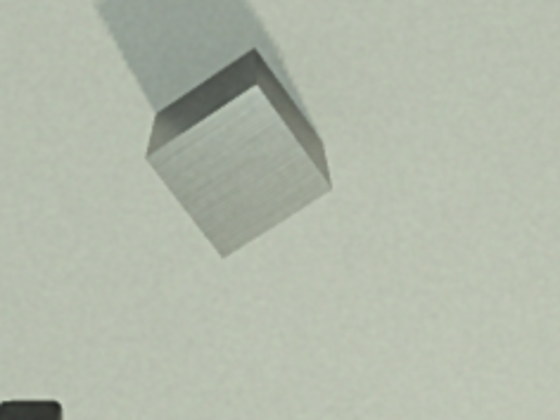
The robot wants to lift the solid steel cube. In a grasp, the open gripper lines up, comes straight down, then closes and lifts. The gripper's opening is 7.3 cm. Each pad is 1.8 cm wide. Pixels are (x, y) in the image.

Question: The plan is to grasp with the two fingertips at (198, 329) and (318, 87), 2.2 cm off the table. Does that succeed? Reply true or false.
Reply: true
